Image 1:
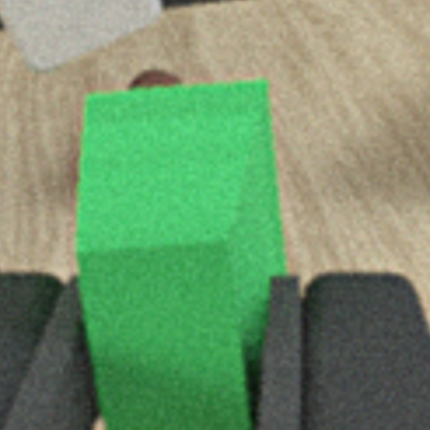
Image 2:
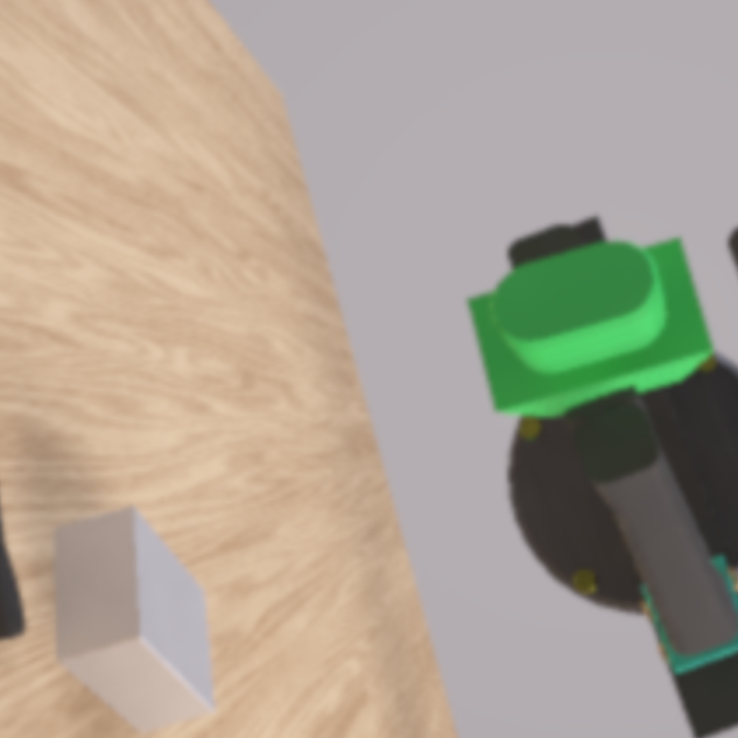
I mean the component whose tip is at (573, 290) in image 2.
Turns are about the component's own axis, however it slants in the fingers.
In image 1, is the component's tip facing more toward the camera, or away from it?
away
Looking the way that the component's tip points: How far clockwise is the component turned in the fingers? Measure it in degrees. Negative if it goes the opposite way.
-5
